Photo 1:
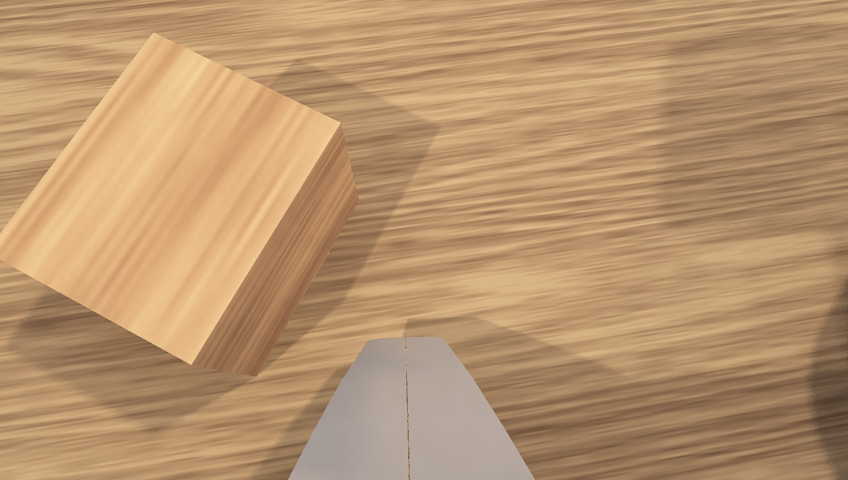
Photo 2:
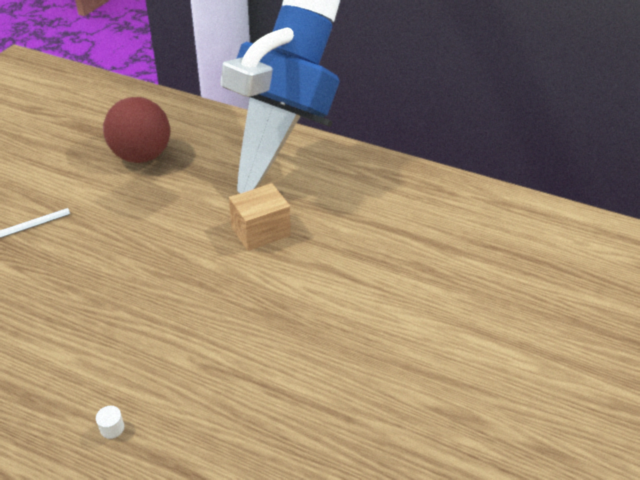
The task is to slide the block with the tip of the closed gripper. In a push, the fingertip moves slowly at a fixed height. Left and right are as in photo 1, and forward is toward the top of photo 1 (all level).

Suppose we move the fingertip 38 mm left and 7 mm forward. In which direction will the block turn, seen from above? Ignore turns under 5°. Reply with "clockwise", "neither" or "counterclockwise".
clockwise

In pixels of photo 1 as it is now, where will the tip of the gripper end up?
[224, 311]

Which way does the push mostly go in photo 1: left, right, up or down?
left

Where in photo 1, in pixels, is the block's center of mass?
[209, 220]

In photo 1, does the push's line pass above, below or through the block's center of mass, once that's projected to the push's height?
Below it
